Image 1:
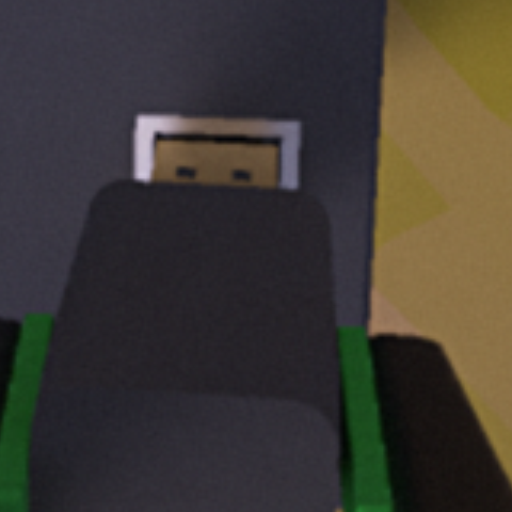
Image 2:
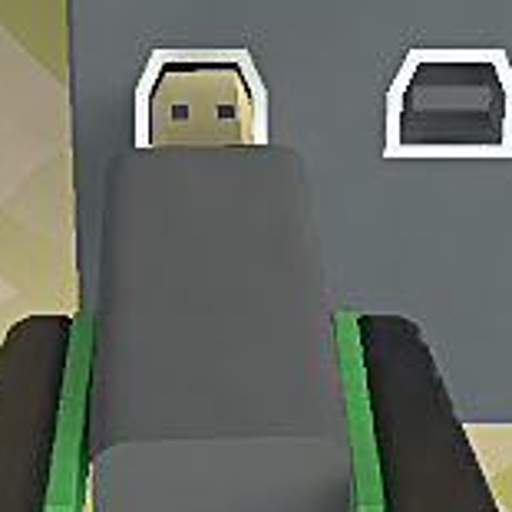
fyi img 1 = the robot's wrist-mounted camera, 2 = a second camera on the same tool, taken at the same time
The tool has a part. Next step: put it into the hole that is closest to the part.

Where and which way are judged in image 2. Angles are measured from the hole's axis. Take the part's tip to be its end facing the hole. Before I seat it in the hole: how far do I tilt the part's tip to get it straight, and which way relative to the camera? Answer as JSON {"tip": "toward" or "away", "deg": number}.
{"tip": "away", "deg": 5}

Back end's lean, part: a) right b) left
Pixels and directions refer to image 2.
a

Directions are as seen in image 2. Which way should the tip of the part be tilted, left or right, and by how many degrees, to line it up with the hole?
Right, 2 degrees
